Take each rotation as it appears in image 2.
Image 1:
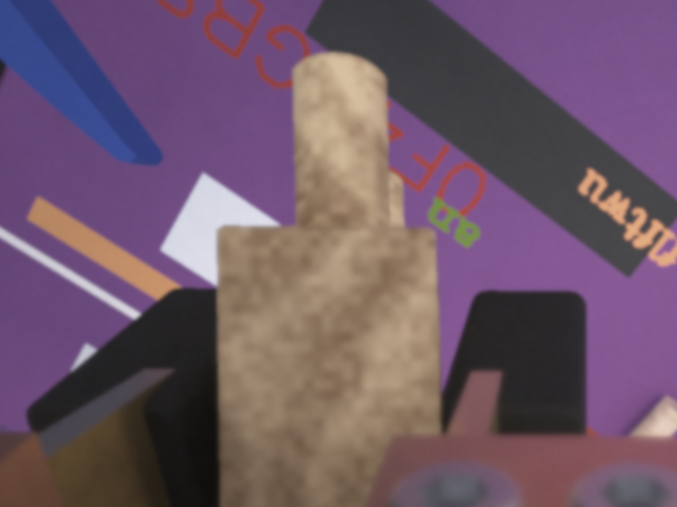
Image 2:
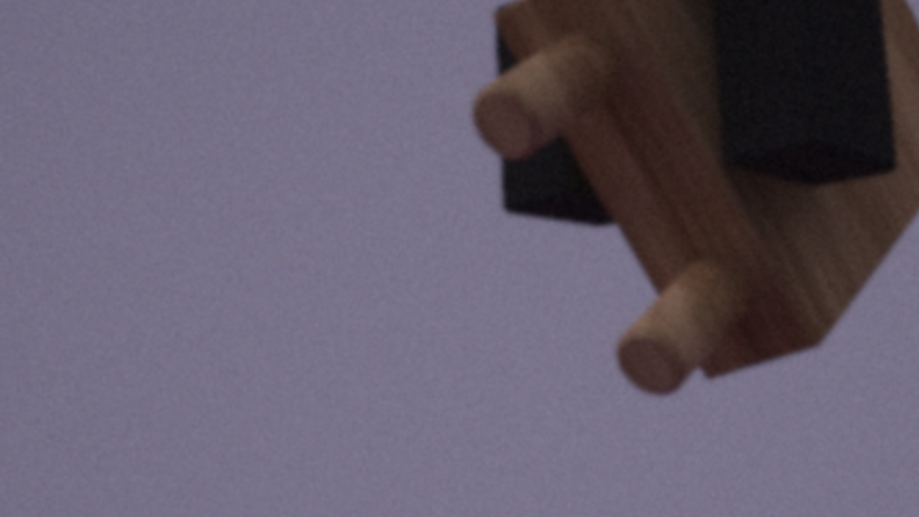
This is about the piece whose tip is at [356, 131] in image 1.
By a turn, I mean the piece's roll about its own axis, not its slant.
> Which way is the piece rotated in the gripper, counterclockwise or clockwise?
counterclockwise
